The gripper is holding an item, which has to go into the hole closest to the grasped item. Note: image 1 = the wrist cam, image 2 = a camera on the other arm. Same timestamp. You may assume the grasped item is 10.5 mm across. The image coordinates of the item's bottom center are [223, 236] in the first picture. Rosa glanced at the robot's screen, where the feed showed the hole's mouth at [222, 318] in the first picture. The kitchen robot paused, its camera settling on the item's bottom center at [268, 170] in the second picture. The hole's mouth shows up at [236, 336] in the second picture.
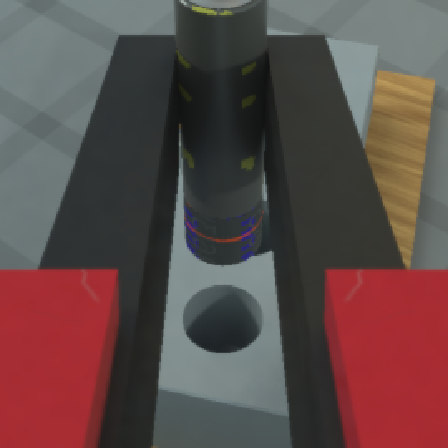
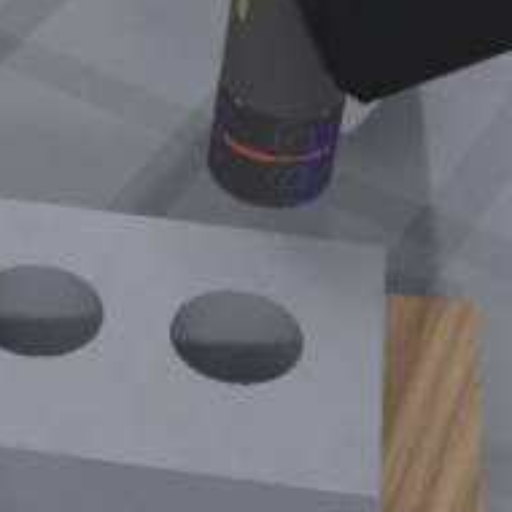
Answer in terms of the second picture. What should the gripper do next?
It's lined up and straight, so push it straight in.
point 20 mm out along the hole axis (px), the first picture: [222, 232]
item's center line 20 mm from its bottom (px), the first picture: [222, 134]
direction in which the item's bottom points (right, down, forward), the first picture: [0.01, 0.75, 0.66]
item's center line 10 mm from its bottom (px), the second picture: [284, 78]
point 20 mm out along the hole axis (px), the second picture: [263, 168]
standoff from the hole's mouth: 19.7 mm
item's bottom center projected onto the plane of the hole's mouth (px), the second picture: [242, 335]
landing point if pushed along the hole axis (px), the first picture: [223, 321]
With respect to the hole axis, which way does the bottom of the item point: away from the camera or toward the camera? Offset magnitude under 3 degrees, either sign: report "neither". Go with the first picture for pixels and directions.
neither
